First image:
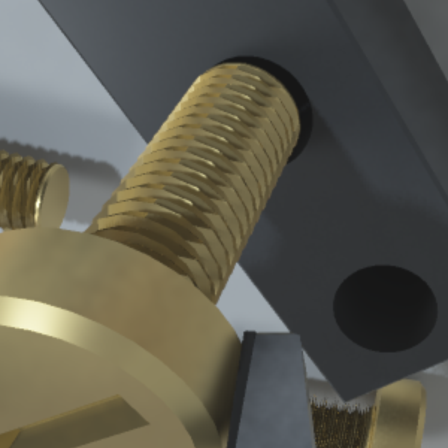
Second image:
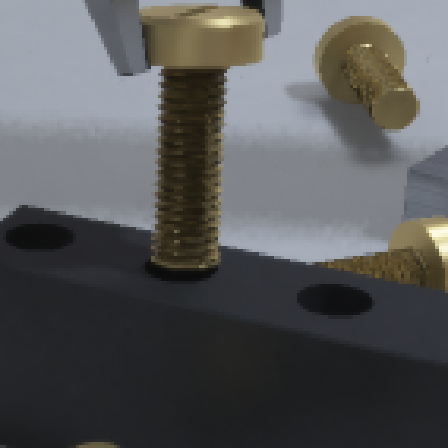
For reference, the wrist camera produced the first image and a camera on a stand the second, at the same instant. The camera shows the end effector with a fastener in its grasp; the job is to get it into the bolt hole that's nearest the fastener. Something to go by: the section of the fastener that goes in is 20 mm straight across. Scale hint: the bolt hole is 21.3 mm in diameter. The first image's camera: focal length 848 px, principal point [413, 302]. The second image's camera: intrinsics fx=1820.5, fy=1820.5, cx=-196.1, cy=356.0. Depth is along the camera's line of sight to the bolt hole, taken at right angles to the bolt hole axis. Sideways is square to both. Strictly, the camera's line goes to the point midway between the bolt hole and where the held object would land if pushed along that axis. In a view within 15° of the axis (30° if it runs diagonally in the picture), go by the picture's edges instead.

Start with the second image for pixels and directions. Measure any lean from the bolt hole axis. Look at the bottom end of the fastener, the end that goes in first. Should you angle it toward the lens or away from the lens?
away

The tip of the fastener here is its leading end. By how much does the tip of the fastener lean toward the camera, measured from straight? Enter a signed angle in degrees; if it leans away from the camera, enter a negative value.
11°

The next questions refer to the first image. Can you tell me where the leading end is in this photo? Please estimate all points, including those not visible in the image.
[246, 112]

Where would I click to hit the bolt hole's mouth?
[253, 115]

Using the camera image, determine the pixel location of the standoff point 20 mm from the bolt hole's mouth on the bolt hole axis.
[227, 161]

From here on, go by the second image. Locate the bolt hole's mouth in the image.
[180, 267]

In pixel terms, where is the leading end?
[185, 262]

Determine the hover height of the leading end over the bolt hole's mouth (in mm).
1.8 mm

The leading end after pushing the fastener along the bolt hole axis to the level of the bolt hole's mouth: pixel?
[185, 268]

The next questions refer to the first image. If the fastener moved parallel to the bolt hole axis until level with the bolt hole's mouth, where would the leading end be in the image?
[248, 108]

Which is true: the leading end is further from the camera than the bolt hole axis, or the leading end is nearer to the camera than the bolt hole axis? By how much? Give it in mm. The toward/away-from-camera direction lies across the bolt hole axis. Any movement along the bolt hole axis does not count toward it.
nearer, 0.6 mm

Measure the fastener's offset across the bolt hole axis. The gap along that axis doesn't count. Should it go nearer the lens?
No

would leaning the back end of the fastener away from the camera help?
no

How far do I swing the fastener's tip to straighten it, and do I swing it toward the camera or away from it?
11°, away from the camera
